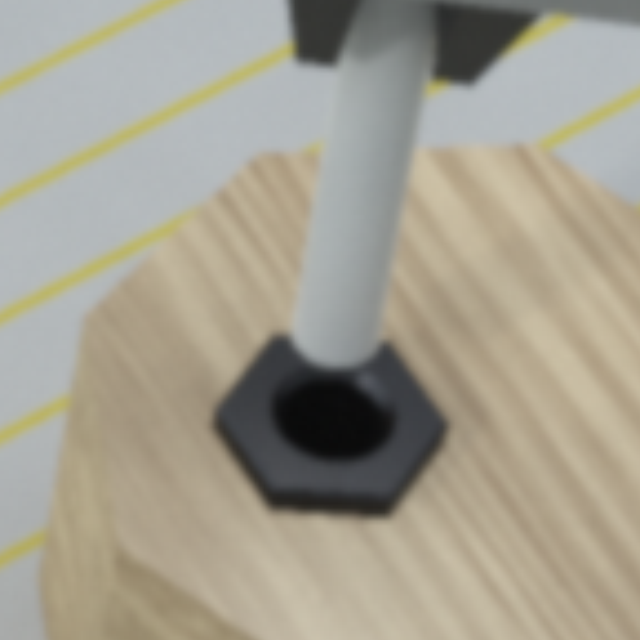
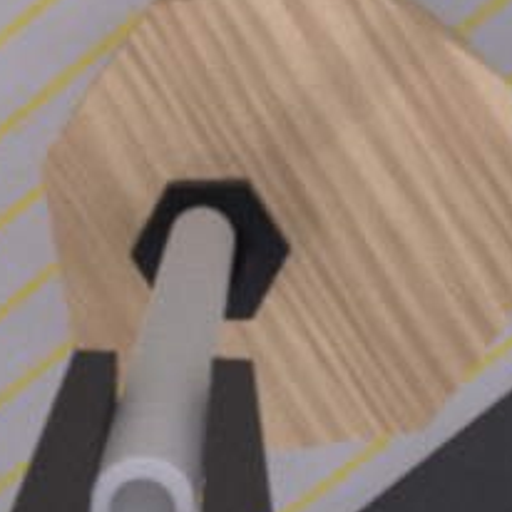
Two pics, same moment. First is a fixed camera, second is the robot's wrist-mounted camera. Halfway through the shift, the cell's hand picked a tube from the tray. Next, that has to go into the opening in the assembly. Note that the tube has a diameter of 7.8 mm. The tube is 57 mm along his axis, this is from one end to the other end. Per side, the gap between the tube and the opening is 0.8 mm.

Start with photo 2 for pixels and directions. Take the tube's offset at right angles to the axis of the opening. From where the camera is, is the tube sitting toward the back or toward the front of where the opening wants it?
front

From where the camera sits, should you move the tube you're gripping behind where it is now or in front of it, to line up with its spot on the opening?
Behind

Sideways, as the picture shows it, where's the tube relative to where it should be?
Too far left

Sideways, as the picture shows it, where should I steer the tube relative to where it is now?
Further right

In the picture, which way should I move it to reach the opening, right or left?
right

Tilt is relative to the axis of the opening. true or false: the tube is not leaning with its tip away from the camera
false

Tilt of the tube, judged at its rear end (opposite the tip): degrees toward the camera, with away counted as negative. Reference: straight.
2°

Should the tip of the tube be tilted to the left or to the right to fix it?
The tip should be tilted to the left.

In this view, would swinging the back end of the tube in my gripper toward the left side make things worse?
Yes

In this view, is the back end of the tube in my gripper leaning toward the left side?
Yes
